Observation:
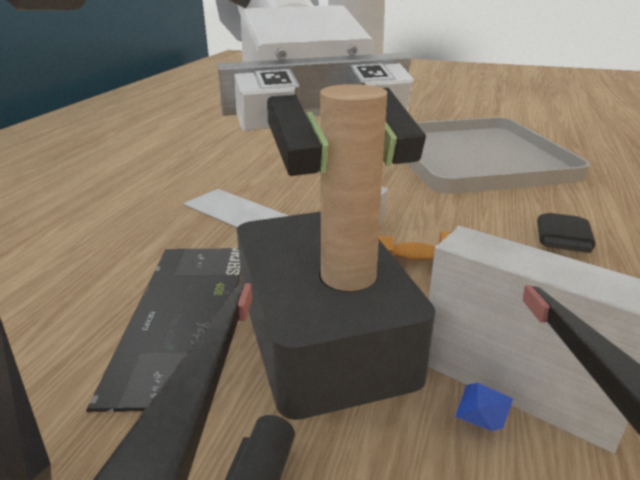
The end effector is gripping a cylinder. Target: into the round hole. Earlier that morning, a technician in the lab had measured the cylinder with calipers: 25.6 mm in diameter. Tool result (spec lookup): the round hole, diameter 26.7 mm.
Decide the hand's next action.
It's lined up and straight, so guide it straight in.
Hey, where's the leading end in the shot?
(348, 274)
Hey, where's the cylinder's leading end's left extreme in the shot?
(321, 274)
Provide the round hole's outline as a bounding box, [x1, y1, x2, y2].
[319, 260, 376, 291]
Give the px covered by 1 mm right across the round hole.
2.2
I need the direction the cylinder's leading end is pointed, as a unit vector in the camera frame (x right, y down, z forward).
[0.01, 0.87, 0.49]
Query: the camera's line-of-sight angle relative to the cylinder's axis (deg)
57
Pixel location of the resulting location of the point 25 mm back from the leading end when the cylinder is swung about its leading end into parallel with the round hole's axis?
(349, 227)
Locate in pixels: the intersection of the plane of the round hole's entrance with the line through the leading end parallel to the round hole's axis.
(348, 275)
